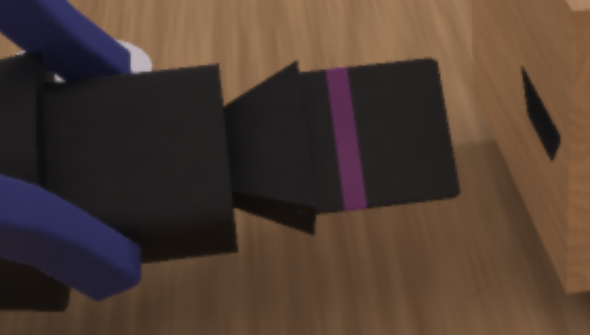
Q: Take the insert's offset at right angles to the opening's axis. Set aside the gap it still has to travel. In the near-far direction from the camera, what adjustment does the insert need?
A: Move it nearer the camera.
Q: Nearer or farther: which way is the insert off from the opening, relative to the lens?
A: Farther
